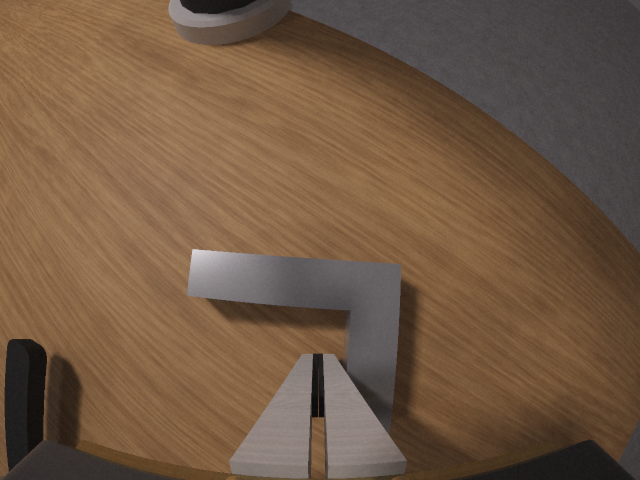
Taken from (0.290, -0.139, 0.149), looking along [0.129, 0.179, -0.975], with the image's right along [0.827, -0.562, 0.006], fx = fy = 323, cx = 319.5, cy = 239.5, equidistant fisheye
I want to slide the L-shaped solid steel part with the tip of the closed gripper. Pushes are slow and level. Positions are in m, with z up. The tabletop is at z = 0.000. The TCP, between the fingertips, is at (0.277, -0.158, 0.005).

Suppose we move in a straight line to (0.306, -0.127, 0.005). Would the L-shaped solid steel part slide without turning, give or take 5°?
Yes

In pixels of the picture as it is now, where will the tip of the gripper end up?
(332, 269)

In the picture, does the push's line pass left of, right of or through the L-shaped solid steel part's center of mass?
Through it

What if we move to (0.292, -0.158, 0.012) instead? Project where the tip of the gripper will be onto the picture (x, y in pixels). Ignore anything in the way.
(346, 344)
